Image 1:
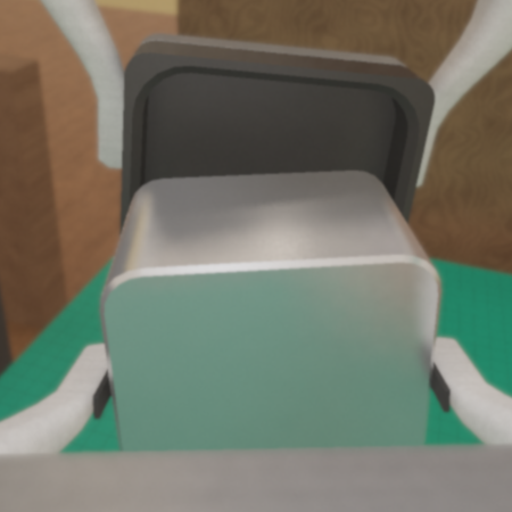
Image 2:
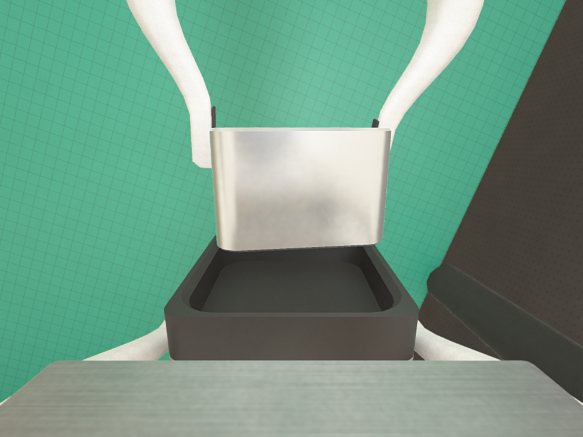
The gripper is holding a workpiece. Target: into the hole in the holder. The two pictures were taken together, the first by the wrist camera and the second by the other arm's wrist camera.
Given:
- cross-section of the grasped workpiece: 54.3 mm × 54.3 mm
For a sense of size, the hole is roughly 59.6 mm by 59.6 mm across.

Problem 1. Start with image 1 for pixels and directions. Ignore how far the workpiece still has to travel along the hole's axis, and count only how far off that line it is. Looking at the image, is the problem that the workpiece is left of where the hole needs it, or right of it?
It's left of it.
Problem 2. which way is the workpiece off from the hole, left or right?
left
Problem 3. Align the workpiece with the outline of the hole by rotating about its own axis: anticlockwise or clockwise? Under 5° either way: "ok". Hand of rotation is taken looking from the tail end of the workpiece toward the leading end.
clockwise
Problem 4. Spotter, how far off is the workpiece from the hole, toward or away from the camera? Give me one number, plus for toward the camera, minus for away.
-14 mm
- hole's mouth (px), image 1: (269, 209)
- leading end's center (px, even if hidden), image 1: (262, 284)
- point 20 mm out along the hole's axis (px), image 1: (276, 253)
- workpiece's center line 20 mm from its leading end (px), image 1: (268, 341)
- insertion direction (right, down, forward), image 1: [-0.08, -0.37, 0.93]
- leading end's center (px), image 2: (293, 224)
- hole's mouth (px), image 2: (291, 262)
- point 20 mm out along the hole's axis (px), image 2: (291, 207)
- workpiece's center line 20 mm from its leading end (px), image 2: (293, 172)
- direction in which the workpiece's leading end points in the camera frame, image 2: [0.00, 0.96, 0.28]
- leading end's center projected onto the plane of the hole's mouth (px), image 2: (293, 247)
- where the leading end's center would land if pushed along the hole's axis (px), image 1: (259, 261)
